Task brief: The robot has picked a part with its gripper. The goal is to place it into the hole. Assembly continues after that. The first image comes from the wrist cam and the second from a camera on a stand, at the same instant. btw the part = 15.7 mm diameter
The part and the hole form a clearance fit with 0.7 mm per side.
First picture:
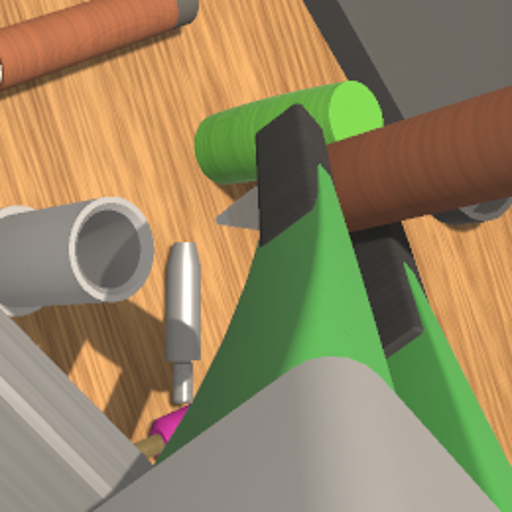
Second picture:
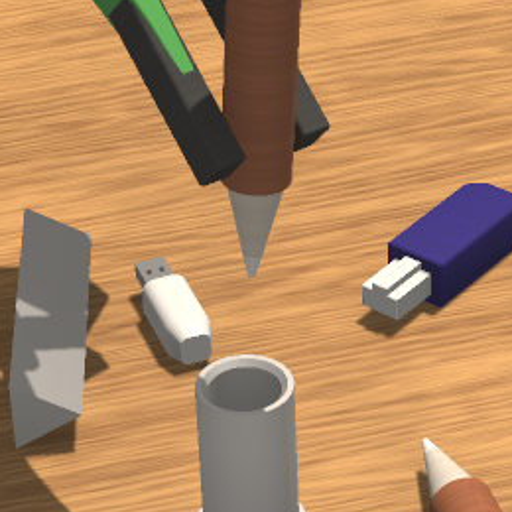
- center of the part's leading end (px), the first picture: (218, 220)
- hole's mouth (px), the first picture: (113, 248)
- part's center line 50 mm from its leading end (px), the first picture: (393, 173)
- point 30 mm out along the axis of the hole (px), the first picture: (198, 238)
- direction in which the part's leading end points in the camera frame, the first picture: [-0.60, 0.33, 0.73]
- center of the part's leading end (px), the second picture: (251, 276)
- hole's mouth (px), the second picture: (244, 384)
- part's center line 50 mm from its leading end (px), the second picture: (260, 76)
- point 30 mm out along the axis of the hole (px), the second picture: (239, 278)
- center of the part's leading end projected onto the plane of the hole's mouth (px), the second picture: (257, 393)
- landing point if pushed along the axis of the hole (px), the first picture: (124, 233)

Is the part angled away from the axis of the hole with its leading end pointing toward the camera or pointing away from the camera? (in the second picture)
toward

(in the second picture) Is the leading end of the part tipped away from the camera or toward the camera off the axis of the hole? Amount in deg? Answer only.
toward, 3°

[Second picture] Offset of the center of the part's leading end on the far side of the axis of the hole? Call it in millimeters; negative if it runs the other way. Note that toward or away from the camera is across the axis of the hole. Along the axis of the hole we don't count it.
-4

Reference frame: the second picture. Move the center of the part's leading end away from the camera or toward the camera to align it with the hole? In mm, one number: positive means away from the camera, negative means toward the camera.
4
